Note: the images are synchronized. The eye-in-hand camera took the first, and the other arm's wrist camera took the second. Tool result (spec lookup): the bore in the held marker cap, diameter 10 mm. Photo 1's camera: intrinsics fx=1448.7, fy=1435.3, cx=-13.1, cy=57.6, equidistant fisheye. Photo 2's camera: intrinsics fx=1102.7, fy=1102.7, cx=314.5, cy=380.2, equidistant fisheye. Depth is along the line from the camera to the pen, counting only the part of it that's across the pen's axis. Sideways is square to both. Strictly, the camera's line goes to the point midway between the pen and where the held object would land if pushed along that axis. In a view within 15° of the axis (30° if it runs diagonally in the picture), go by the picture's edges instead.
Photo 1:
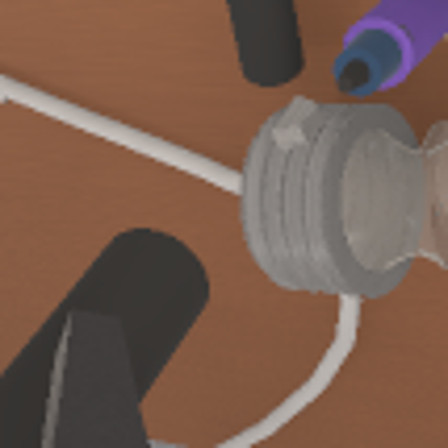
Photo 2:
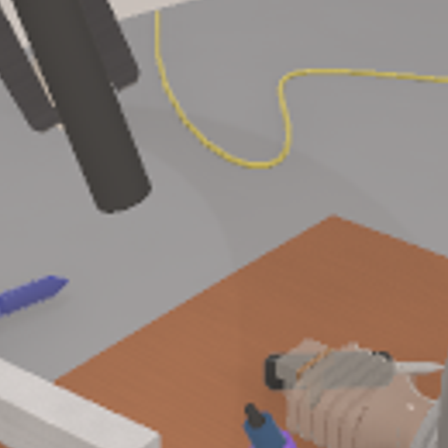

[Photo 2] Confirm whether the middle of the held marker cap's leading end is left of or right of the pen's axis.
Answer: Left
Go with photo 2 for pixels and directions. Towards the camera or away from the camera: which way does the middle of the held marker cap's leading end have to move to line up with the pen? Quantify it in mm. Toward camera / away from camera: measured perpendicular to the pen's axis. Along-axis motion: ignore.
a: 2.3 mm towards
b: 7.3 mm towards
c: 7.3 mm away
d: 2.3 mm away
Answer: a
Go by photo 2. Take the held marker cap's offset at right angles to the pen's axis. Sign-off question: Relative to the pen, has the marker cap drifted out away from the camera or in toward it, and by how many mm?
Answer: Out away from the camera, 2.3 mm
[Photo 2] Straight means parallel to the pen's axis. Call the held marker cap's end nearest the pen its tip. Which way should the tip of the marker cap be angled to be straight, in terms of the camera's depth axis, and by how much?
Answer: Away from the camera, 5.2°
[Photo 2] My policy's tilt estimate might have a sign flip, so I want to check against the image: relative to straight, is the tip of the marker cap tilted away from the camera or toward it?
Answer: The tip is tilted toward the camera.
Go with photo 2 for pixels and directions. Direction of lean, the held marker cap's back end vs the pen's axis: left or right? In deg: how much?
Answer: 6.0 deg right
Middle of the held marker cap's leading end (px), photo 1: (156, 276)
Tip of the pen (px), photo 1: (344, 84)
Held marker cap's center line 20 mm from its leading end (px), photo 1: (78, 380)
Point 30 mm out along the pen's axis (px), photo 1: (271, 153)
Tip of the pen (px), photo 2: (249, 407)
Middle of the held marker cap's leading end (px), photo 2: (124, 197)
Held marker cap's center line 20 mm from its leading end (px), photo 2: (93, 120)
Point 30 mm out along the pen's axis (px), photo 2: (204, 326)
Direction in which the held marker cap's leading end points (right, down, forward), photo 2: [0.26, 0.76, 0.59]
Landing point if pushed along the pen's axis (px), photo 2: (239, 405)
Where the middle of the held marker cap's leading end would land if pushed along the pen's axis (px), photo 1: (361, 80)
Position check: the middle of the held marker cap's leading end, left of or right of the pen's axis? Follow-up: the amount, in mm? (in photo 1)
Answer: 2.7 mm right
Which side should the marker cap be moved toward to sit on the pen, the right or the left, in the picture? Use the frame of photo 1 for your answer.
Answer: left
